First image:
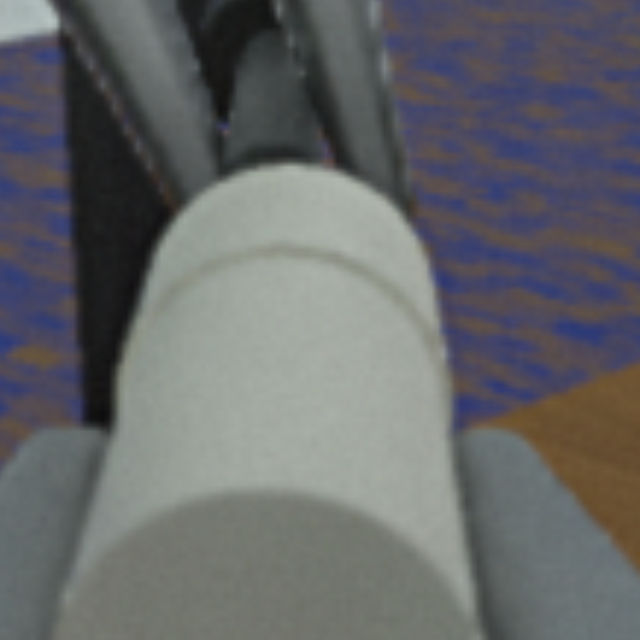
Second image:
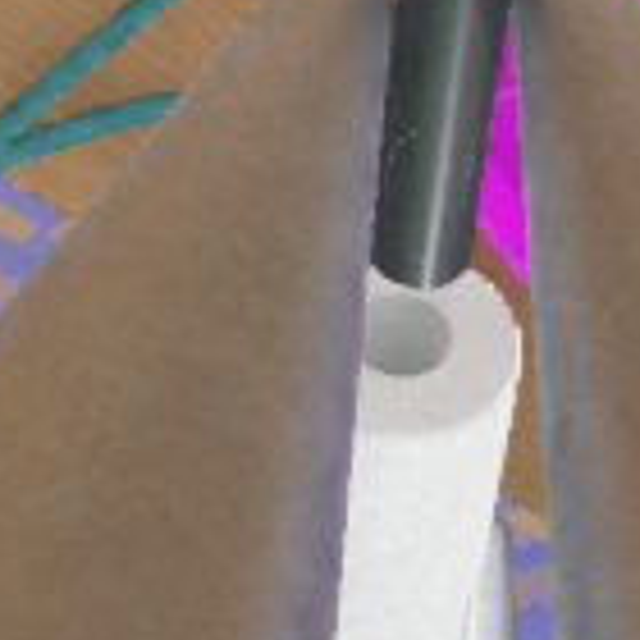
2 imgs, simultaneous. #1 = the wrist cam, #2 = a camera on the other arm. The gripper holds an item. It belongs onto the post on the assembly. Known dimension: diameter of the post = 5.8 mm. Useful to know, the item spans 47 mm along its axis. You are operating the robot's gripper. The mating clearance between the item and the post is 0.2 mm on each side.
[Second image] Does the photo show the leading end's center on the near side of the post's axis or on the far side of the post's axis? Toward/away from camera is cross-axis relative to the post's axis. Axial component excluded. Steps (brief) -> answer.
The second image: leading end at (399, 333), post at (417, 263)
The first image: leading end at (290, 303), post at (271, 198)
Let g be the gap along the axis, d the offset away from the second image's camera, and s the offset to the right in the second image
s ≈ -0.4 mm
In the second image it looks 4.0 mm out along the axis: 0.69 g - 0.72 d = 4.0
In the first image it looks 5.3 mm out along the axis: 0.23 g + 0.87 d - 0.43 s = 5.3
Solving: g = 9.4 mm, d = 3.4 mm
Final answer: Far side

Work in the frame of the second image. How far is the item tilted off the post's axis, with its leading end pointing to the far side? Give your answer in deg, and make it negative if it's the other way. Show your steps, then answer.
Leading end at (399, 333)
20 mm back along its center line: (367, 559)
If it were straight, that would be at (370, 553)
The difference has a component of 7.1 px to the near side
At about 14.28 px/mm, that's 7.1 / 14.28 = 0.5 mm
Its back end leans asin(0.5 / 20) = 1° that way, so its leading end points to the far side
Final answer: 1

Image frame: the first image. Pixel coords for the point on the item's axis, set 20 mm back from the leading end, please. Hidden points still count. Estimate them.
(282, 425)

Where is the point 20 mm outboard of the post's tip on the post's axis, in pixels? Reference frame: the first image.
(268, 297)

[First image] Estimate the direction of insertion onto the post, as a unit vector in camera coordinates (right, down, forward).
[0.04, -0.20, 0.98]

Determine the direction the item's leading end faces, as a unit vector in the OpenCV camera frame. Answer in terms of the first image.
[0.06, -0.18, 0.98]

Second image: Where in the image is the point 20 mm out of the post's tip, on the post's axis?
(384, 504)

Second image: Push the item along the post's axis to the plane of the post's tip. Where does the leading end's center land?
(415, 216)

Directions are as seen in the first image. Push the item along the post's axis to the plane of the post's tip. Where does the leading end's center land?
(290, 256)
